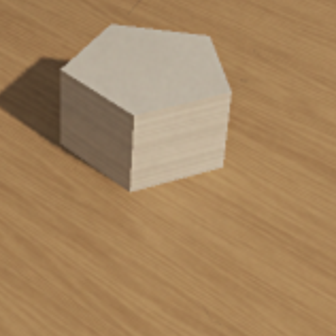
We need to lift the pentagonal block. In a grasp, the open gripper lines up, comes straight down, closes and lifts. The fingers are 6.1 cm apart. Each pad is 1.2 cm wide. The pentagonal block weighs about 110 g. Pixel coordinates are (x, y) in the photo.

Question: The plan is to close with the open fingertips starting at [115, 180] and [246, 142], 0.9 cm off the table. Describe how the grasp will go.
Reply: It's held firmly, and lifts cleanly.
